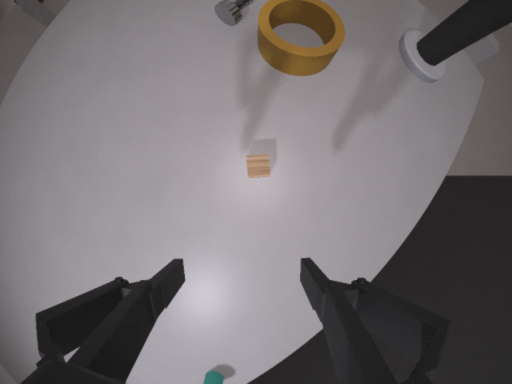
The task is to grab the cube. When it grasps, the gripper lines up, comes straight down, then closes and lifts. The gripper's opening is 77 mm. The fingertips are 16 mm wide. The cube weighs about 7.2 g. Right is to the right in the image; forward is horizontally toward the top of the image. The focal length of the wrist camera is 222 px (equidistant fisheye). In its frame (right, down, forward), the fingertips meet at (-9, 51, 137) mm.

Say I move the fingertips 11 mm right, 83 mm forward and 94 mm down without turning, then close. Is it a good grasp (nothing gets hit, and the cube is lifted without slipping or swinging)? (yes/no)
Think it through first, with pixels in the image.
Open fingertips: (219, 158) and (293, 156)
Their height above the table: 20 mm
Way in: clear.
The fingers overlap it by 3 mm from their tips.
Width at the pads: 23 mm
Once gripped, the pads press on it head-on.
Weight: about 7.2 g
Center of mass: (258, 166), 7 mm horizontally from the middle of where it's gripped
The pads can hold that.
Answer: yes

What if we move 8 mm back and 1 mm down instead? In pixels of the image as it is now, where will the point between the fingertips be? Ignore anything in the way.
(241, 281)

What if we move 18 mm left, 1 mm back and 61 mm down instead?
(226, 246)
